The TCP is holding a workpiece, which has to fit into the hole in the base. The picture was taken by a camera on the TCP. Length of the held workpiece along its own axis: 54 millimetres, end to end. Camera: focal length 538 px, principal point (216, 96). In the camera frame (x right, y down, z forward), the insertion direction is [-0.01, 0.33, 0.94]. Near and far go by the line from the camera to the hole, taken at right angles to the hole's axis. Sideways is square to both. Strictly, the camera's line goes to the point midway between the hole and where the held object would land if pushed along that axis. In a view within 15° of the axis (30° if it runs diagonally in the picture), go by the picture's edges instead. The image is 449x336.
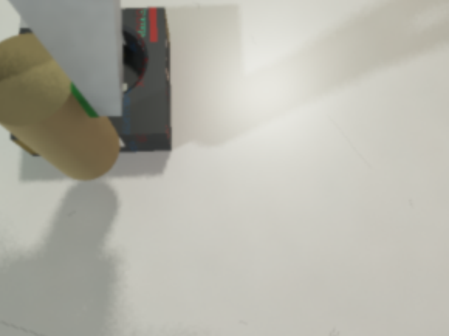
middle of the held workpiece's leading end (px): (86, 147)
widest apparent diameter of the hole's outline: 76 px
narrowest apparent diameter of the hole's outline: 67 px
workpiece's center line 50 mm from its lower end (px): (31, 86)
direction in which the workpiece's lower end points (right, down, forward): [-0.01, 0.33, 0.94]
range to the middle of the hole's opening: 17.5 cm
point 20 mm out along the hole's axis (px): (94, 31)
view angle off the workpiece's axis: 19°
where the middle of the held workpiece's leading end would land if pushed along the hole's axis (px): (92, 154)

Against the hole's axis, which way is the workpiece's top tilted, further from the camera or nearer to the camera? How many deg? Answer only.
0°

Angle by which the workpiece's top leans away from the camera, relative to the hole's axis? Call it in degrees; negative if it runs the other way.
0

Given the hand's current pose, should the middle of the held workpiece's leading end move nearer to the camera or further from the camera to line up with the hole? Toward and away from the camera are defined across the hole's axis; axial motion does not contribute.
further

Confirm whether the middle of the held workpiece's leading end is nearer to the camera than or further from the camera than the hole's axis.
nearer

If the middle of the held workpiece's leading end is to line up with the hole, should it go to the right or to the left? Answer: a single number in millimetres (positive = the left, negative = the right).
-19

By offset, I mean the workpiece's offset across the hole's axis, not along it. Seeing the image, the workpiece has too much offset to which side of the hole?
The left
